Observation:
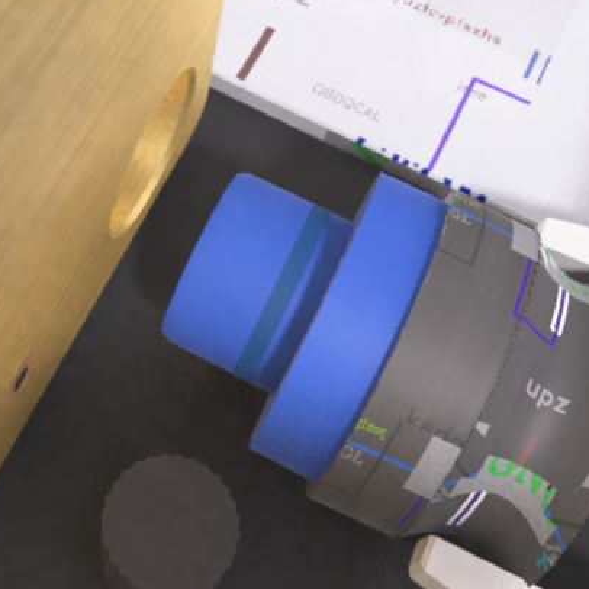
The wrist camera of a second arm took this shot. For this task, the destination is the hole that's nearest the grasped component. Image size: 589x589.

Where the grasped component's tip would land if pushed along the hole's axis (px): (117, 211)
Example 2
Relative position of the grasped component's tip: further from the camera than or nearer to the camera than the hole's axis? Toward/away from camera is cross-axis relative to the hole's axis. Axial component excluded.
Nearer
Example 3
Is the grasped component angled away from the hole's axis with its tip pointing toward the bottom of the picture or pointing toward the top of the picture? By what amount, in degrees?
0°
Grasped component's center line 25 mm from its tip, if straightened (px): (355, 328)
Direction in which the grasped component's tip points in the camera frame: [-0.88, -0.42, 0.23]
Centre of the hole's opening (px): (154, 153)
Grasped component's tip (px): (200, 252)
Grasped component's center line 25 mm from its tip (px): (354, 328)
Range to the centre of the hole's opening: 17.8 cm
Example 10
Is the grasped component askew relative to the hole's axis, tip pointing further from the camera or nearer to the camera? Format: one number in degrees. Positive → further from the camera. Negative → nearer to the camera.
-1
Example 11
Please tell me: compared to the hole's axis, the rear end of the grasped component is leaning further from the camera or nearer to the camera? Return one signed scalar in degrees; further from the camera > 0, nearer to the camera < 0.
1
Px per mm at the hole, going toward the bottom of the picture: 6.2
